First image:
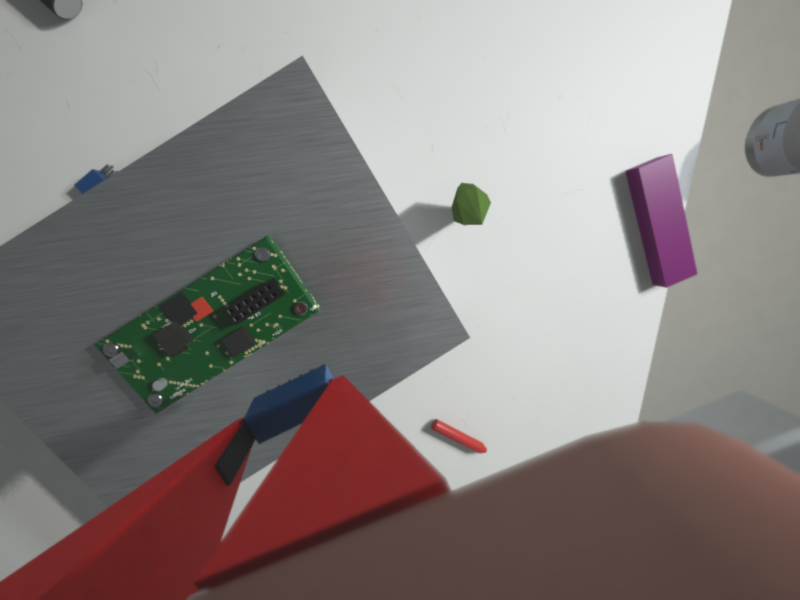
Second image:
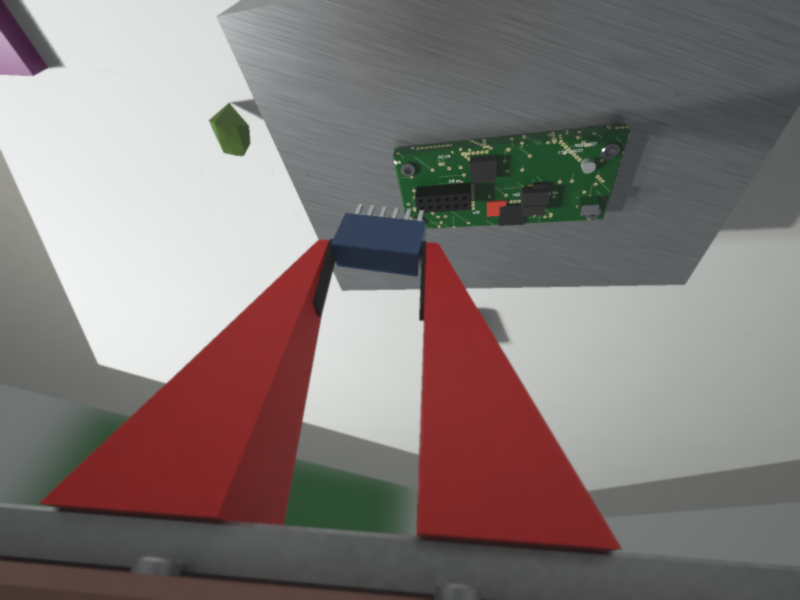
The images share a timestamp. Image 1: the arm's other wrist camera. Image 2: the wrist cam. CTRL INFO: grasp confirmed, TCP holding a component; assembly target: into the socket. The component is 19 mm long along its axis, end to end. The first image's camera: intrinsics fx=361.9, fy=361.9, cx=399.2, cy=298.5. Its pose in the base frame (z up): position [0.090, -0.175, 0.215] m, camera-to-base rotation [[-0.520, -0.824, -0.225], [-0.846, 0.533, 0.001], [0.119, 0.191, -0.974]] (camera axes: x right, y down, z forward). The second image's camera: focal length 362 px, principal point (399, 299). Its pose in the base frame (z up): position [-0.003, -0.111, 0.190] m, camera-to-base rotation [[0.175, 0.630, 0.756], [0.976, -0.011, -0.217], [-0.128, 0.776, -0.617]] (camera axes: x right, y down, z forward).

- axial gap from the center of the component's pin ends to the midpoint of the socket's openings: 39.7 mm
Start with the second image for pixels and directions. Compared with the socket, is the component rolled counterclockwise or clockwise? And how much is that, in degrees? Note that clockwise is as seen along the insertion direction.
clockwise, 9°
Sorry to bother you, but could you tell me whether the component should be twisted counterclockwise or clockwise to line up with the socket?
Counterclockwise
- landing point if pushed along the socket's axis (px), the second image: (407, 142)
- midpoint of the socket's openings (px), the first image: (252, 303)
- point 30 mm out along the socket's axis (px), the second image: (438, 256)
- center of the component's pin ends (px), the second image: (391, 213)
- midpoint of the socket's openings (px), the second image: (443, 203)
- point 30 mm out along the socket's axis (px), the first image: (225, 322)
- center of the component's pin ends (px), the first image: (298, 383)
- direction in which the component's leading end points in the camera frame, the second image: [0.20, -0.77, 0.61]
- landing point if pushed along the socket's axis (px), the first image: (313, 343)
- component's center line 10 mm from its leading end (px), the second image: (383, 237)
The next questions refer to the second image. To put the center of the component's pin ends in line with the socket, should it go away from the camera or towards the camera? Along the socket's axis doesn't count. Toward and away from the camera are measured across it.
away
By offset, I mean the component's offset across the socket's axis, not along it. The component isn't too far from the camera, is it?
No, it isn't.
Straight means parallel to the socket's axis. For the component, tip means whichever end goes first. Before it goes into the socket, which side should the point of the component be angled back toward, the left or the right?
It should be angled back toward the left.
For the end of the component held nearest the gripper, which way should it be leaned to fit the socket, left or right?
right
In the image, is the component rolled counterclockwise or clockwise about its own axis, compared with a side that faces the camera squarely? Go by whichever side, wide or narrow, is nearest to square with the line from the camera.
counterclockwise
